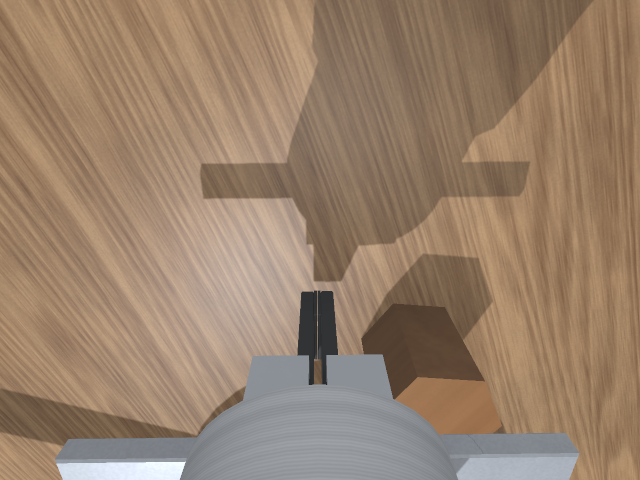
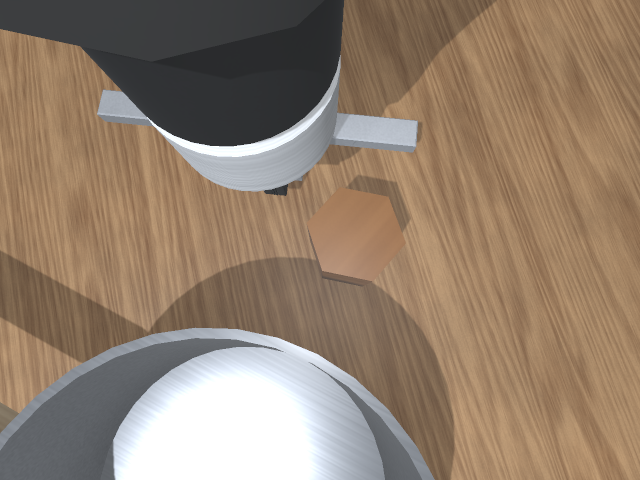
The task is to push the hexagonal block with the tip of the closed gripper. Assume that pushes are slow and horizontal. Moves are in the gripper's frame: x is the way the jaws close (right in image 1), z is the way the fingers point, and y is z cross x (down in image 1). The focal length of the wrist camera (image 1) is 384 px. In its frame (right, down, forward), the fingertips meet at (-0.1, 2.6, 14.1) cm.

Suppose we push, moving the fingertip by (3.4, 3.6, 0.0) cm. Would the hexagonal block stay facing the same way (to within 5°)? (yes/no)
no

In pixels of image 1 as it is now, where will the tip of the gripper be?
(402, 385)

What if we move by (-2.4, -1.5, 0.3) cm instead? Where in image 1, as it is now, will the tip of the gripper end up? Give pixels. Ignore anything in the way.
(248, 272)

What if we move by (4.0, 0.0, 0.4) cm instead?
(422, 304)

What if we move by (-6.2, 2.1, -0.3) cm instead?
(155, 365)
